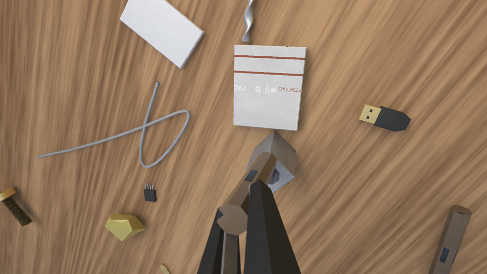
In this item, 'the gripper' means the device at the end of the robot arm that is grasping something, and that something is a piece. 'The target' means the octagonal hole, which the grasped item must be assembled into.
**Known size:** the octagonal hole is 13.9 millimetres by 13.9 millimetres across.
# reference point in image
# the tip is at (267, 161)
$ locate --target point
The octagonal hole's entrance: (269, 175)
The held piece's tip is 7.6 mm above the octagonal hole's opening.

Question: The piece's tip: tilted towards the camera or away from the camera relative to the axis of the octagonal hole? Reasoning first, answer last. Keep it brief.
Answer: If it were straight, the piece would be seen about 27° from end-on
It's seen about 20° from end-on
Its back end leans 27 - 20 = 7° towards the camera, so its tip points away from the camera
So: Away

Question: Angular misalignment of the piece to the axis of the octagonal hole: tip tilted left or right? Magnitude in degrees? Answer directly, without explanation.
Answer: Right, 5 deg

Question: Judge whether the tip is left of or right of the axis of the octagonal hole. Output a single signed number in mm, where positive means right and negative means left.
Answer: -3.4

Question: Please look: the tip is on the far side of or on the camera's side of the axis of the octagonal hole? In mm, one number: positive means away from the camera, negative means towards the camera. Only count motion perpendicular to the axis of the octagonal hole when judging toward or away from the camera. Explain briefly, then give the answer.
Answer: Tip at (267, 161), octagonal hole at (269, 175)
Gap along the axis ≈ 7.6 mm
Pushed straight in, it lands at (268, 156)
Its miss has a component of 18.6 px towards the camera
Scale that way ≈ 1.31 px/mm
Offset = 18.6 / 1.31 = 14.2 mm
So: -14.2

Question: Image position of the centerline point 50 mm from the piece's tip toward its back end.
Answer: (247, 194)

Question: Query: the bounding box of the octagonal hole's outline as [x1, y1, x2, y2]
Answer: [259, 166, 279, 184]

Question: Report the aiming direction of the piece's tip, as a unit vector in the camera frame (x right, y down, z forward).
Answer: [0.26, -0.21, 0.94]

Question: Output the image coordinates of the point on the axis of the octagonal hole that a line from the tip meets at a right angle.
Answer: (267, 181)

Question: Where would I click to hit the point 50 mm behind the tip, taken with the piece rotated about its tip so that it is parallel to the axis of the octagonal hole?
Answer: (254, 209)
